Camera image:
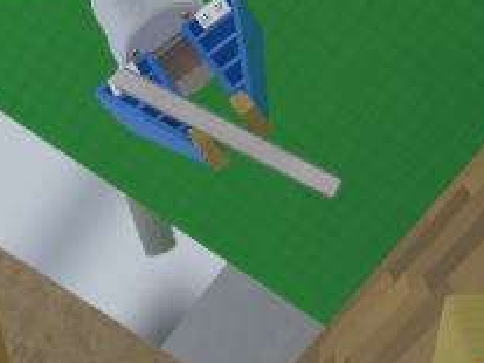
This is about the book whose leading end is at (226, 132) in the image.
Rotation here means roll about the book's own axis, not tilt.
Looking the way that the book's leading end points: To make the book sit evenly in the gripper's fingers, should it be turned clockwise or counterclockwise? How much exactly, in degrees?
counterclockwise, 25.9°

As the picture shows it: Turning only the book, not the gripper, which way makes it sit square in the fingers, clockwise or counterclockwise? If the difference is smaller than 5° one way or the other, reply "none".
clockwise
